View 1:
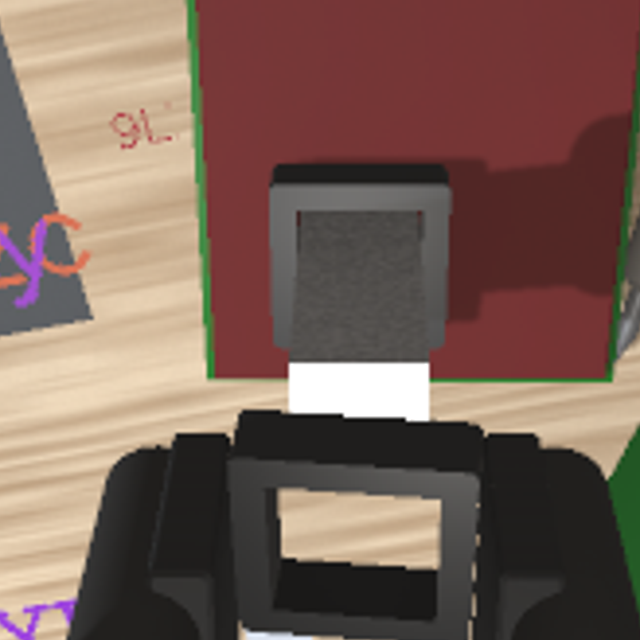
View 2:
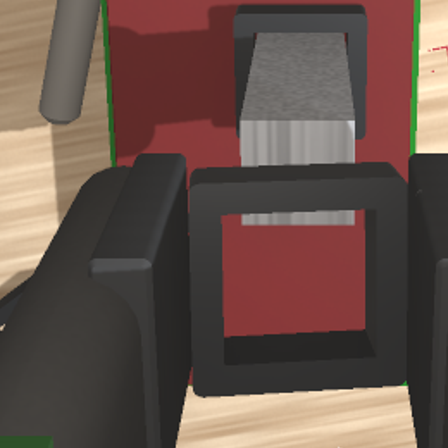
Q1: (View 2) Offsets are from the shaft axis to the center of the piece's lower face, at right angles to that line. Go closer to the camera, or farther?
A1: Closer.

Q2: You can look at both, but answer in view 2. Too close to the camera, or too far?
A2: Too far.

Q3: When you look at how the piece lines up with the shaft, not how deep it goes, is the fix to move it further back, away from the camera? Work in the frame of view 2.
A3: No

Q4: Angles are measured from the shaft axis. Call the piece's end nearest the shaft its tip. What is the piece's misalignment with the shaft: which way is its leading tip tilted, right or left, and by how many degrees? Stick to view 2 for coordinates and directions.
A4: Left, 6 degrees

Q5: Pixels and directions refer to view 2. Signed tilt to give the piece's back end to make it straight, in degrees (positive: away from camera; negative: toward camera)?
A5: +10°

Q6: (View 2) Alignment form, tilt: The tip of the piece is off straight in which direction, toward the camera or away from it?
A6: The tip is off straight by 10° away from the camera.

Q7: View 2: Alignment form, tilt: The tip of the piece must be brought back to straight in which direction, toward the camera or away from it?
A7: The tip must be brought back 10° toward the camera.
